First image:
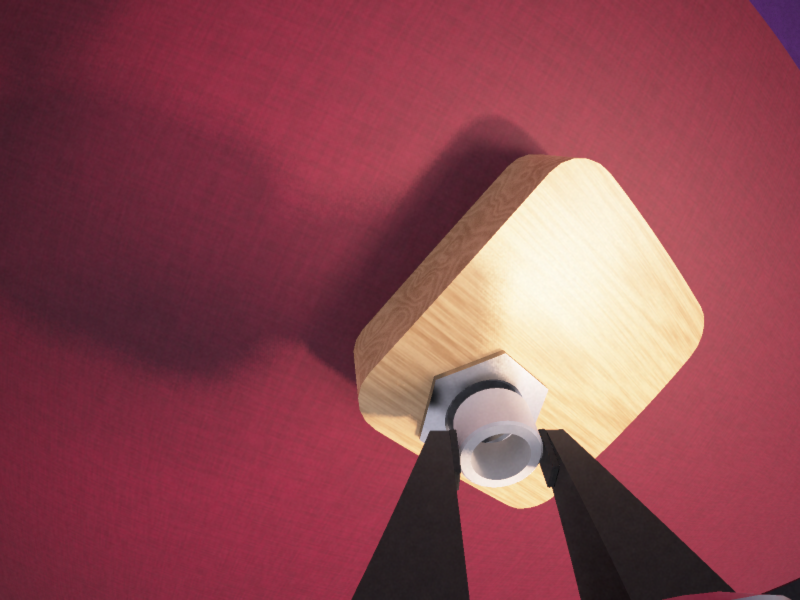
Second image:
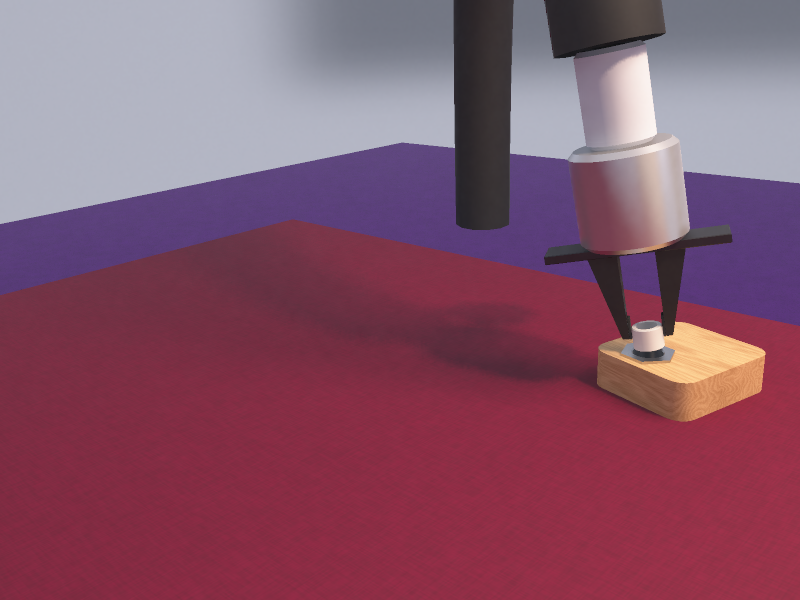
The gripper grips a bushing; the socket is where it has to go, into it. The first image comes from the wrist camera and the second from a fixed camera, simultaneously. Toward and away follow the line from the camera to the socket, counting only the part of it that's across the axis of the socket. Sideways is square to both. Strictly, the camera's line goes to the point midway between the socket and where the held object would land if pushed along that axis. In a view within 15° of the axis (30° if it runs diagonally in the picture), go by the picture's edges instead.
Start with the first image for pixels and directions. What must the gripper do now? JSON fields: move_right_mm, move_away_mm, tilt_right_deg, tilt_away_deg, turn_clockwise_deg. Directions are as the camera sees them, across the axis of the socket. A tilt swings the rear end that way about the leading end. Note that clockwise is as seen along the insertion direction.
{"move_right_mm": -0.8, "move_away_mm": 0.3, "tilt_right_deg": 9, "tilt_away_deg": 5, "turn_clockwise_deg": 0}
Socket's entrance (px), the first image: [485, 415]
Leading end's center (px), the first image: [492, 421]
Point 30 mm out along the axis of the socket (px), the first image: [526, 492]
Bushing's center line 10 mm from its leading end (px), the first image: [498, 445]
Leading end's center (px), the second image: [649, 345]
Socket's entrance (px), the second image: [648, 351]
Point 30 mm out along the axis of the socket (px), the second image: [650, 310]
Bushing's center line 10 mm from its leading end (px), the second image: [647, 332]
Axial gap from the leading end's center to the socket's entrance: 4 mm
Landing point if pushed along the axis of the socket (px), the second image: [648, 351]
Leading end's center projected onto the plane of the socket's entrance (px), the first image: [487, 413]
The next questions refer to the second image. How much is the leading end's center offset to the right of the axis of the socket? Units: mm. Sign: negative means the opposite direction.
+1
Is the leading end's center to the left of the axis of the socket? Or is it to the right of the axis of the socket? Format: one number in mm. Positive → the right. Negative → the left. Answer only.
+1
